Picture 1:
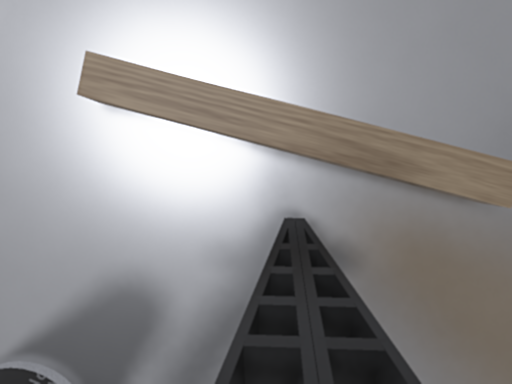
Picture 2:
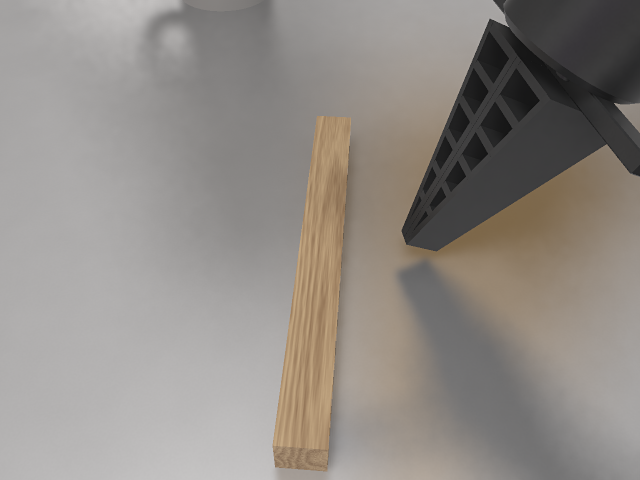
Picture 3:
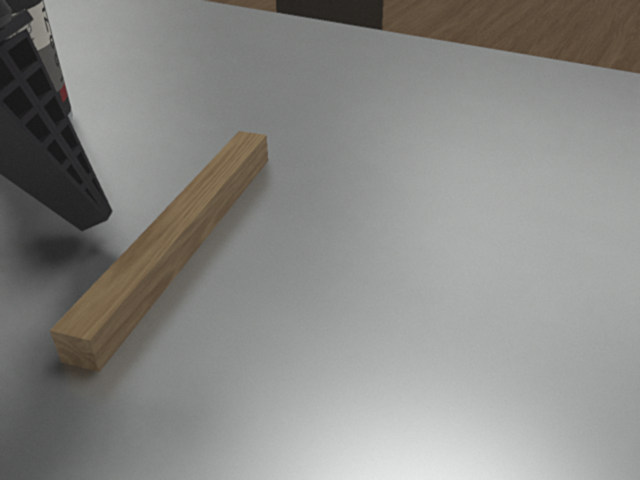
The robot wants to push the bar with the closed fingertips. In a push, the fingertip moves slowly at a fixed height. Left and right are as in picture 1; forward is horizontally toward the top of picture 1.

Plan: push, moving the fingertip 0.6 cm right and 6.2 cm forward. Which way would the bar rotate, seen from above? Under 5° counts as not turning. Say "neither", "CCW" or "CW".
CCW

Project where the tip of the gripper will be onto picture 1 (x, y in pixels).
(308, 81)
